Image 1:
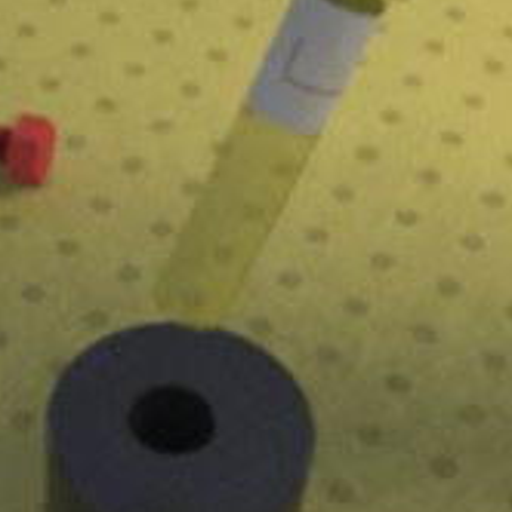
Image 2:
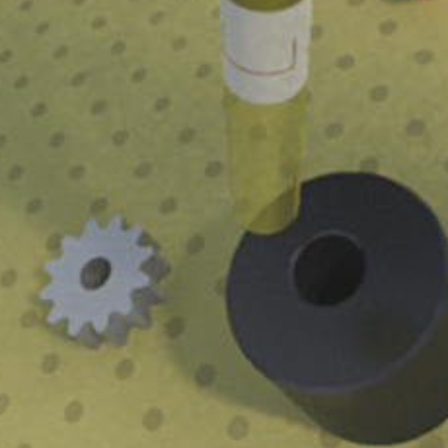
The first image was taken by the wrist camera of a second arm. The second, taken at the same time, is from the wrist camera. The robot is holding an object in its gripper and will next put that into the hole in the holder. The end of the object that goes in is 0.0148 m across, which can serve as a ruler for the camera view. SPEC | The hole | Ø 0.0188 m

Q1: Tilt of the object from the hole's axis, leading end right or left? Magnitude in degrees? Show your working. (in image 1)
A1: Leading end at x=186, y=307
50 mm back along its center line: x=294, y=92
If it were straight, that would be at x=210, y=111
The difference has a component of 83.4 px right
At about 5.91 px/mm, that's 83.4 / 5.91 = 14.1 mm
Its upper end leans asin(14.1 / 50) = 16° that way, so its leading end points left
So: 16° left
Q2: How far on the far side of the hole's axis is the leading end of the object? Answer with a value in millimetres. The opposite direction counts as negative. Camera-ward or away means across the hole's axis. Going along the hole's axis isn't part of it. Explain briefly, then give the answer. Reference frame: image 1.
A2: Image 1: leading end at x=186, y=307, hole at x=172, y=416
Image 2: leading end at x=264, y=205, hole at x=327, y=267
Let g be the gap along the axis, d the offset away from image 1's camera, and s the offset to the right in image 1
s ≈ 0.3 mm
In image 1 it looks 21.4 mm out along the axis: 0.6 g + 0.8 d = 21.4
In image 2 it looks -2.9 mm across the axis (right is positive): 0.92 d + 0.4 s = -2.9
Solving: g = 40.0 mm, d = -3.3 mm
So: -3.3
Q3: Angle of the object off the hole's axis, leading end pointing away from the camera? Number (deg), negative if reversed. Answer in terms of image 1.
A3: -14
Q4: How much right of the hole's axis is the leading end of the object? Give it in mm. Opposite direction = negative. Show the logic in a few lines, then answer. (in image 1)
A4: Leading end at x=186, y=307, hole at x=172, y=416
Gap along the axis ≈ 39.9 mm
Pushed straight in, it lands at x=172, y=429
Its miss has a component of 1.6 px right
Scale that way ≈ 4.66 px/mm
Offset = 1.6 / 4.66 = 0.3 mm
So: +0.3
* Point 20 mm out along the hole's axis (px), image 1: x=179, y=358
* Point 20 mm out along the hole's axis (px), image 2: x=300, y=232
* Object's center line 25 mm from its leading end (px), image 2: x=264, y=139
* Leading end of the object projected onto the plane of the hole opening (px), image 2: x=321, y=279
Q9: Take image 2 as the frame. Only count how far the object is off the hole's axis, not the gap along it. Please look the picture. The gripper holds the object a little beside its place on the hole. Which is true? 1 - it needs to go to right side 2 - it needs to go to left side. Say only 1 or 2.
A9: 1
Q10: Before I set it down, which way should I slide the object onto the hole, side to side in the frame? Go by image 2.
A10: Right
